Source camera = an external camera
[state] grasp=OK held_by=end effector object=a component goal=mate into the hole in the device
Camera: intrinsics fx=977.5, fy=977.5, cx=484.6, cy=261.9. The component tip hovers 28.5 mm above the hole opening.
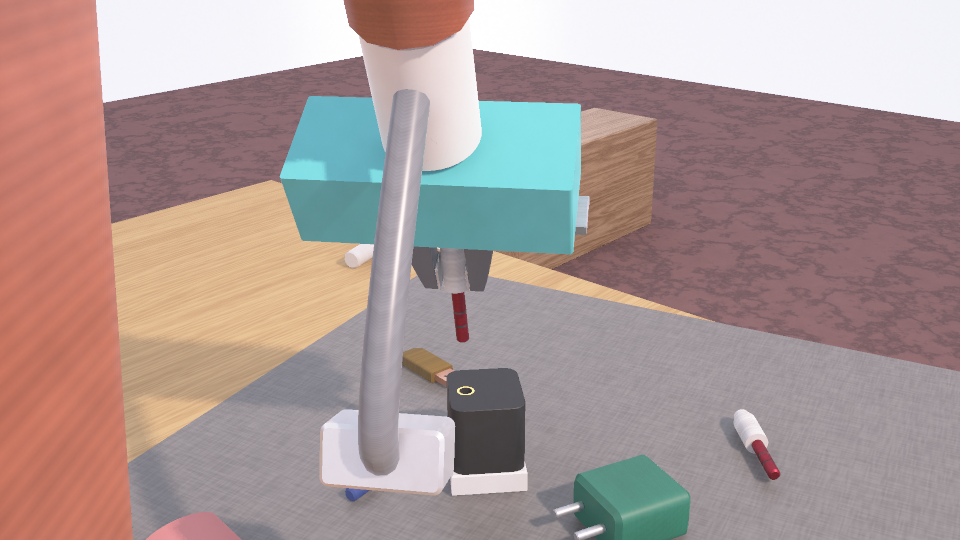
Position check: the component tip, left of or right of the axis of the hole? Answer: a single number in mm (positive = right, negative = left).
-0.9
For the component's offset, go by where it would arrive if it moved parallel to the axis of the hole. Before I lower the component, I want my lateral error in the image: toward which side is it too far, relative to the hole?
The left.
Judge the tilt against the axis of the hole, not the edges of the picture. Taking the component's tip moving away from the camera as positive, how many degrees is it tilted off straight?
5°
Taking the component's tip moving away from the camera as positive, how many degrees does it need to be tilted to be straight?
-5°
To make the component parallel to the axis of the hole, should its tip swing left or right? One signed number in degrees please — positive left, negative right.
5
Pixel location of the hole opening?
(465, 390)
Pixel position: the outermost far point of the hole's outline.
(465, 387)
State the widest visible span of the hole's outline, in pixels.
13
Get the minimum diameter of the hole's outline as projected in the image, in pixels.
6
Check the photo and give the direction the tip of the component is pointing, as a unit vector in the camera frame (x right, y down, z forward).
[0.08, 0.89, 0.45]
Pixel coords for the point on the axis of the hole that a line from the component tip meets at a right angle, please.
(464, 340)
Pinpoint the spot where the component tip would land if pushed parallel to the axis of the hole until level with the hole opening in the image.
(463, 390)
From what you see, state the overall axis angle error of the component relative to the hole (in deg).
7
